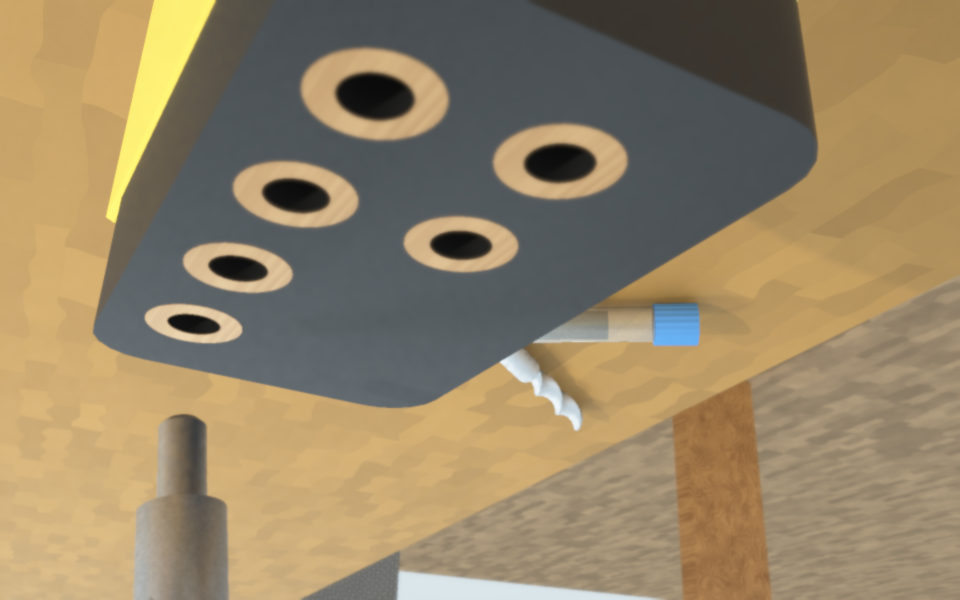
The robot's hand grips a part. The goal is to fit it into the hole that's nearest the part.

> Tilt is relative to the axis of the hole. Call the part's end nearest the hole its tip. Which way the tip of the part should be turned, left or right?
It should be turned to the right.
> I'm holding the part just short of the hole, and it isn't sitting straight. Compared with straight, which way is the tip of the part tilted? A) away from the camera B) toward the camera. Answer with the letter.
A
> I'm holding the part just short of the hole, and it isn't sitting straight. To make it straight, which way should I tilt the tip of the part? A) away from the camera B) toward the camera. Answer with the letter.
B
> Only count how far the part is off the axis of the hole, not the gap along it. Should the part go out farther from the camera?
No
